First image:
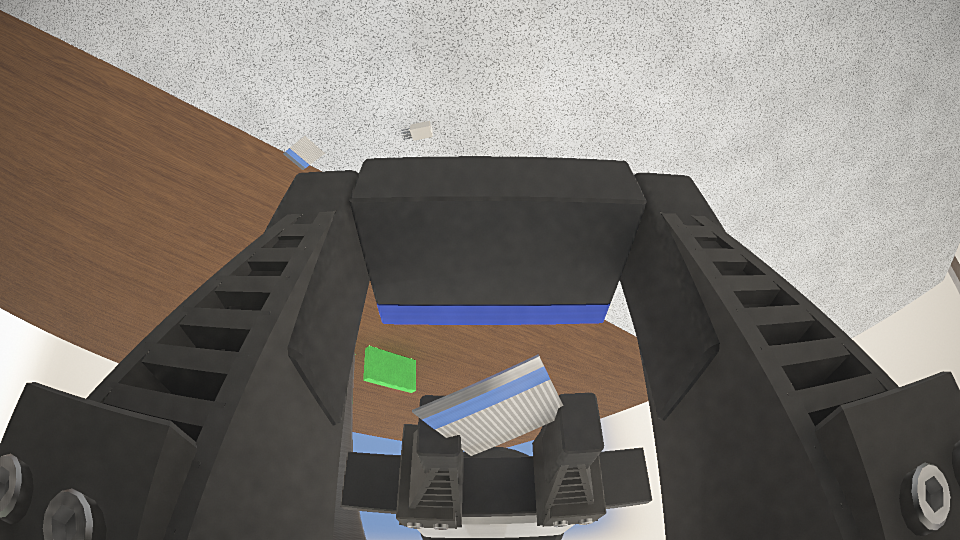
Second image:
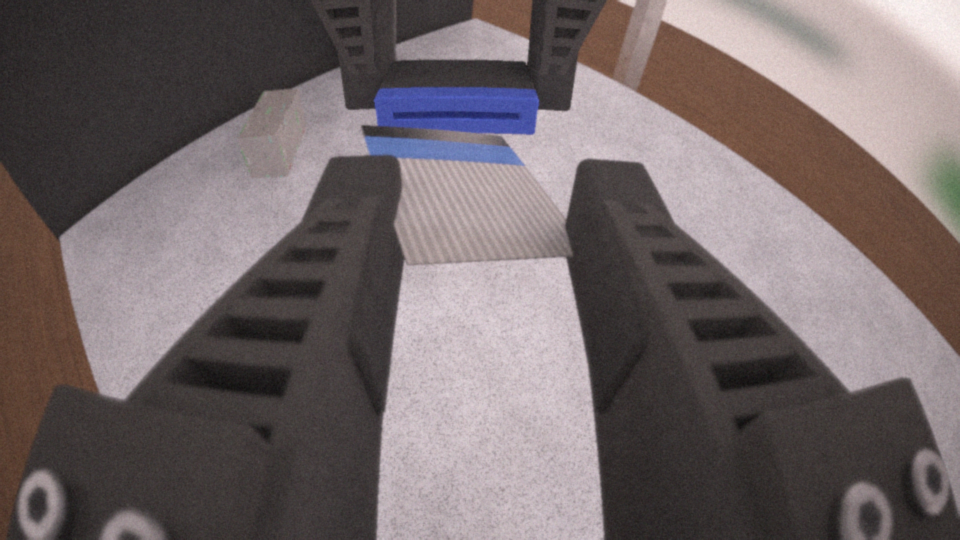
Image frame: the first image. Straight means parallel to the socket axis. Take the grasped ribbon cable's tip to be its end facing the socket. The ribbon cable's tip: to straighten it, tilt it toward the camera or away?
Away, by 2°.
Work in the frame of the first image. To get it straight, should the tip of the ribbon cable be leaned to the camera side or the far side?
Lean it 2° to the far side.
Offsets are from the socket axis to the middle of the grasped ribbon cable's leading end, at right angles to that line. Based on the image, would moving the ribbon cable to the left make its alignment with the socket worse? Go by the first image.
Yes
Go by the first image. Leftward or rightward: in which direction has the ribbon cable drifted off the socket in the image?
Leftward
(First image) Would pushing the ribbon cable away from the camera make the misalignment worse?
No
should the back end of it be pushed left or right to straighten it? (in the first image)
left
